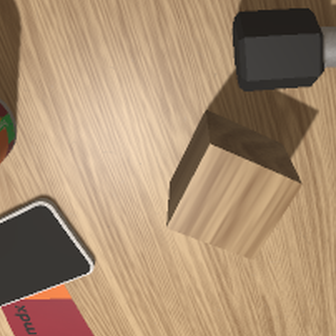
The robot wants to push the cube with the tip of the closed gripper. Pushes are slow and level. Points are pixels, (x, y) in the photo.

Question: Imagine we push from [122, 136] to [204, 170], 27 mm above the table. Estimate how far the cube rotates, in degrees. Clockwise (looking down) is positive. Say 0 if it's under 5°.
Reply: 0
